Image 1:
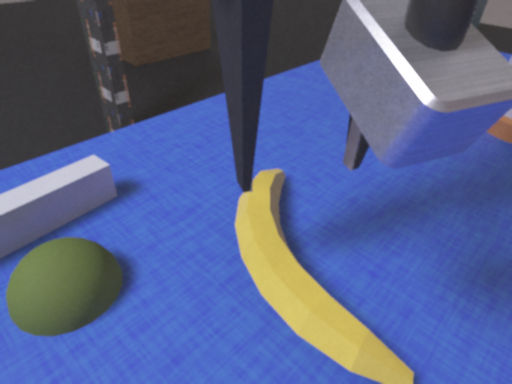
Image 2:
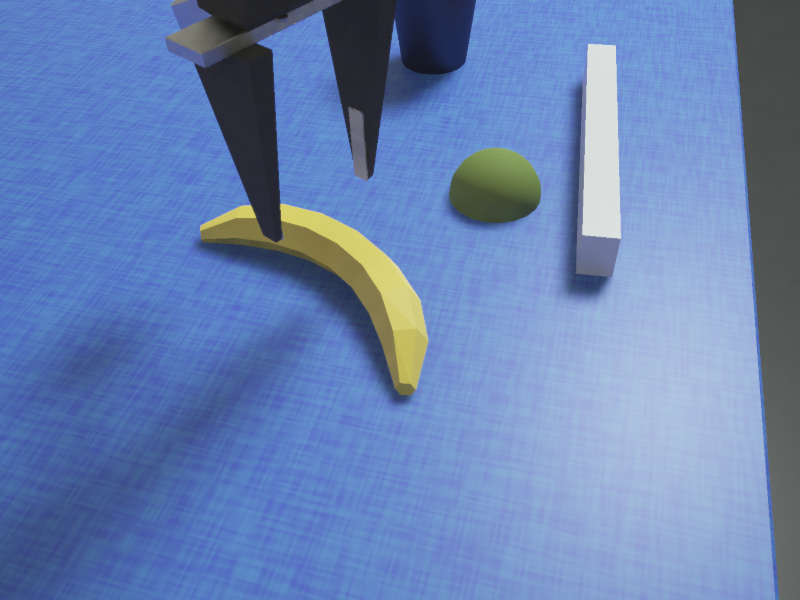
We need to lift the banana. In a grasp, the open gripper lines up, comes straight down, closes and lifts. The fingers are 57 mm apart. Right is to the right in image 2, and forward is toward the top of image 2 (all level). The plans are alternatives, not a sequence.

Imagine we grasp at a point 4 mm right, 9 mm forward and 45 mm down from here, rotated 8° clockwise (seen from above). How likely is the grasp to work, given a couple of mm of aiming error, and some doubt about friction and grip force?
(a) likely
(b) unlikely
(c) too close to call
c

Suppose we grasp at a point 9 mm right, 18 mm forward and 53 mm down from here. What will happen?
It's held firmly, and lifts cleanly.

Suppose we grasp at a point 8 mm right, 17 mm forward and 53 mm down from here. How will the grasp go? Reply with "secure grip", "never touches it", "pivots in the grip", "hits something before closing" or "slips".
secure grip

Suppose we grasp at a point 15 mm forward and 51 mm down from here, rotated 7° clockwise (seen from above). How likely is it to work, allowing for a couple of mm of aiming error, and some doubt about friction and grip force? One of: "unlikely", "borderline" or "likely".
likely

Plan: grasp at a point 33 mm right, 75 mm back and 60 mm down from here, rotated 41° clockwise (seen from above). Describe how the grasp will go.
A finger hits the table on the way in.

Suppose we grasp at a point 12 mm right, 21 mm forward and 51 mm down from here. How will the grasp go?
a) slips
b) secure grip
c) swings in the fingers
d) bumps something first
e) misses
b

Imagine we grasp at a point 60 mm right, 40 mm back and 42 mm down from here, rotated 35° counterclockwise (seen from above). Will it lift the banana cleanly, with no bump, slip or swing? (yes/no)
no

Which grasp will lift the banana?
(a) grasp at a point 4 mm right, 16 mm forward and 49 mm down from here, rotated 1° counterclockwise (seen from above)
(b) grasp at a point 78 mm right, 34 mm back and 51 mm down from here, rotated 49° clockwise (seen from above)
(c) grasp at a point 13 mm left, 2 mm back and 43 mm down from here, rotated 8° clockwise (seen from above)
(a)

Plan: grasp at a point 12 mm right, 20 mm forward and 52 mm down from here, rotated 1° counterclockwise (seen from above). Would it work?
Yes.

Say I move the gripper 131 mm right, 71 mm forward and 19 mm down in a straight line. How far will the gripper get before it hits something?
All the way
